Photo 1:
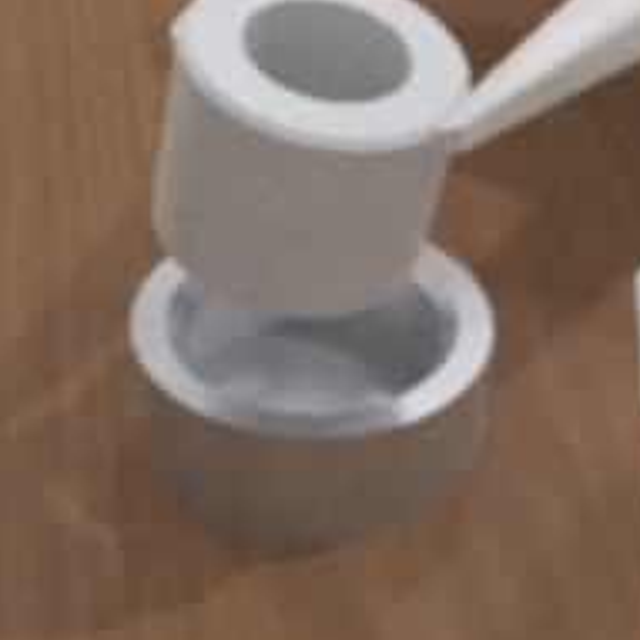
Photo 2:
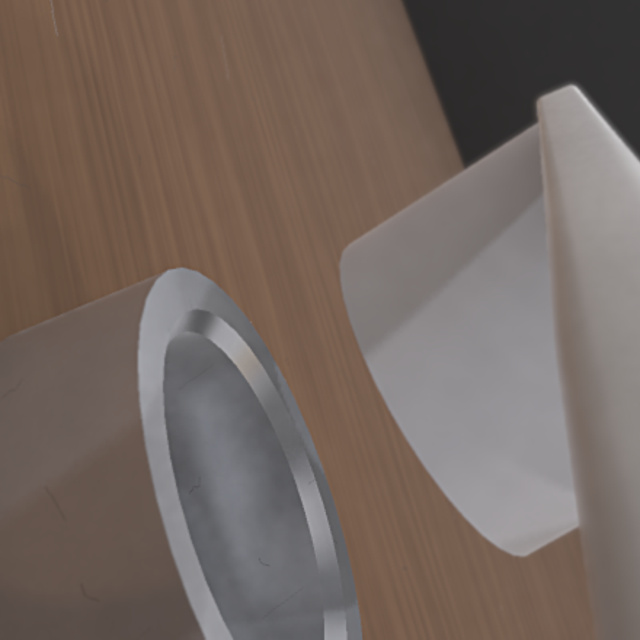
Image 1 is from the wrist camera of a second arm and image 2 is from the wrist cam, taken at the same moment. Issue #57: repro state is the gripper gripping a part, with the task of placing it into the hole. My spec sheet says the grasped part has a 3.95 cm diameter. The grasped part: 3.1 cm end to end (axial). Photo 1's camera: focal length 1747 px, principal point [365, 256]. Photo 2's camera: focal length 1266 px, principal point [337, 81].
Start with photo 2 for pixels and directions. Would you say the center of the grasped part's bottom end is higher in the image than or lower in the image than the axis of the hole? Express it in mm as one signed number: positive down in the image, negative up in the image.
-4.4
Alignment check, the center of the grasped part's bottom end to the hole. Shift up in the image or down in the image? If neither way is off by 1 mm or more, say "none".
Down
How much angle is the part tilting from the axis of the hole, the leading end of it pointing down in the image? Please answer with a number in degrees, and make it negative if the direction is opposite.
9
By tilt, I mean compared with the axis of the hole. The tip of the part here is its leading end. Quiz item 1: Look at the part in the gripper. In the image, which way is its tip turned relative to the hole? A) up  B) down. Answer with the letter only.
B
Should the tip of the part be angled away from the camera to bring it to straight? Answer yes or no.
no
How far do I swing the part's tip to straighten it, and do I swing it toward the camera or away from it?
6°, toward the camera
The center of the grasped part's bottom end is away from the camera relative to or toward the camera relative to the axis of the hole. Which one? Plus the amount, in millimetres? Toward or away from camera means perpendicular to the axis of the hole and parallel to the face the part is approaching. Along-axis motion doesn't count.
Away, 5.8 mm
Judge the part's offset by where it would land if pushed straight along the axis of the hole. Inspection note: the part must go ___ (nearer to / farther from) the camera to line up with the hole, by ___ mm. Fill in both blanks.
Nearer to, 5.8 mm
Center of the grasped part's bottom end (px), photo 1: [288, 221]
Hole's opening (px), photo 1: [312, 317]
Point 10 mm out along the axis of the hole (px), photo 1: [313, 266]
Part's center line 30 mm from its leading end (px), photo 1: [326, 56]
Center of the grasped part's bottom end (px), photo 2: [441, 391]
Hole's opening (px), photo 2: [261, 502]
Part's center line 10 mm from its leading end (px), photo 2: [514, 347]
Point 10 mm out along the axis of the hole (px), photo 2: [342, 471]
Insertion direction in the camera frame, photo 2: [-0.91, 0.39, 0.16]
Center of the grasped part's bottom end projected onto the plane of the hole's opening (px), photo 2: [264, 458]
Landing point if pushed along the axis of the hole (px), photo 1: [287, 342]
